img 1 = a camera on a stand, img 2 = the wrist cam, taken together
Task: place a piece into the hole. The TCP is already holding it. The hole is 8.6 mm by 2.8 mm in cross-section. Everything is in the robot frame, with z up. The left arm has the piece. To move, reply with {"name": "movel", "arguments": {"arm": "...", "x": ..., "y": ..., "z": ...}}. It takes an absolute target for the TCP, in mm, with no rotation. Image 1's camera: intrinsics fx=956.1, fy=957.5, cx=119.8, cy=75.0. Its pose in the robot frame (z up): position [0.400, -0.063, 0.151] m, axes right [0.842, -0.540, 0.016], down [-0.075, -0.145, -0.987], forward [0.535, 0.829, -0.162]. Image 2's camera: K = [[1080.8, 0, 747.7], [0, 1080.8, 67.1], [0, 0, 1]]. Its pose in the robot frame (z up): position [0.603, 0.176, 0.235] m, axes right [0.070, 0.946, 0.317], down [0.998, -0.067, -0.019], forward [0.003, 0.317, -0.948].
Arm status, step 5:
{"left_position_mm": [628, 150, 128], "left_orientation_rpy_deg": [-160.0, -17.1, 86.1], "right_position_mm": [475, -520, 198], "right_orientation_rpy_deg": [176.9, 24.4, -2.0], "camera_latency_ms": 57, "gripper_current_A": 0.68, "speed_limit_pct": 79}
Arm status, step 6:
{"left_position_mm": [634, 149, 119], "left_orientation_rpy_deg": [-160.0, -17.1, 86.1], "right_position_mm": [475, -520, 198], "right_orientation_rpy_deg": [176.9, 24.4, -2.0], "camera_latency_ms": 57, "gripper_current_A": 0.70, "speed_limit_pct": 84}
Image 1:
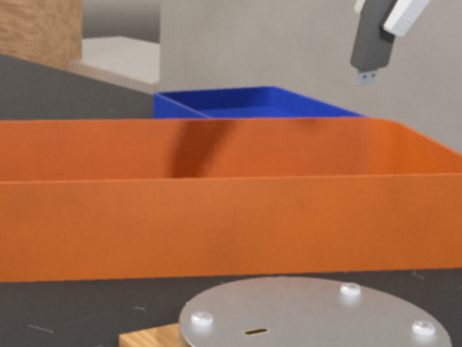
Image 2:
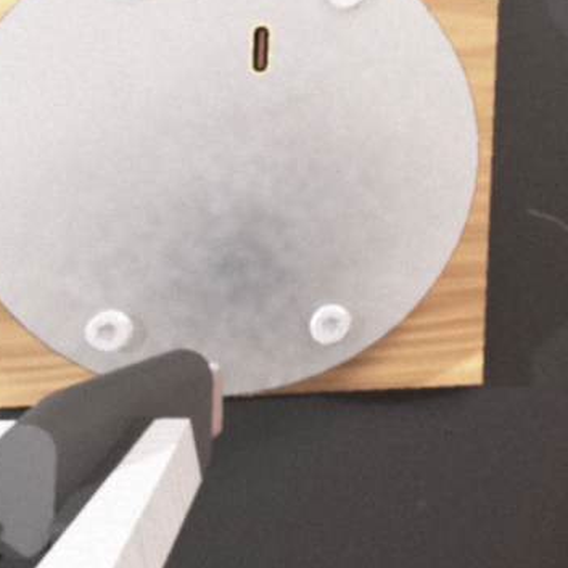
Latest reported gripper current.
0.70 A

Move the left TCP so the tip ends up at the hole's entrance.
{"name": "movel", "arguments": {"arm": "left", "x": 591, "y": 149, "z": 42}}

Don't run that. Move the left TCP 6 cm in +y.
{"name": "movel", "arguments": {"arm": "left", "x": 634, "y": 209, "z": 119}}
